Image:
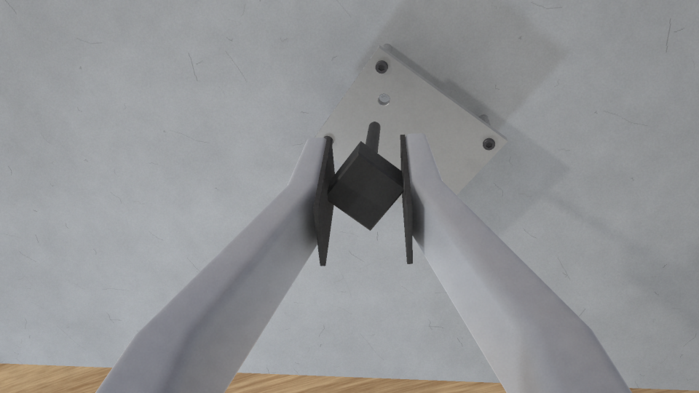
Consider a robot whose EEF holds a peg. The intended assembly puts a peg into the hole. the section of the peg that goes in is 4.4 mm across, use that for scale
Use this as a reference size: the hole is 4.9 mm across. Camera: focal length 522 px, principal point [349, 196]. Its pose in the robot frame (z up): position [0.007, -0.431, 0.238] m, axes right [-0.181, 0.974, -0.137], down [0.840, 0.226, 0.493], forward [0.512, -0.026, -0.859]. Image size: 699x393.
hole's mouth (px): [383, 99]
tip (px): [374, 127]
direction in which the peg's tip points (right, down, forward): [0.08, -0.37, 0.93]
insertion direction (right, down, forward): [0.14, -0.49, 0.86]
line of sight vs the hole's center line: 20 degrees
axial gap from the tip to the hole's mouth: 30 mm
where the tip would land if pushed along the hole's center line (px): [381, 99]
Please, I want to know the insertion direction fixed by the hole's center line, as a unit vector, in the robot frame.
[0.00, 0.00, -1.00]
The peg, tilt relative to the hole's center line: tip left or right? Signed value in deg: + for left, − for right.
1
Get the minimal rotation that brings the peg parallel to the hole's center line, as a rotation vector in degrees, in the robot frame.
[2, 9, 0]
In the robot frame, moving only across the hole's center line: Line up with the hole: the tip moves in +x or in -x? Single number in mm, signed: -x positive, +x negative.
0
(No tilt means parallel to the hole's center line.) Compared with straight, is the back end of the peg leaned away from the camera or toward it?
Toward the camera
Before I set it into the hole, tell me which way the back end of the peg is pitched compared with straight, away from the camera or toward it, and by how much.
Toward the camera by 9°
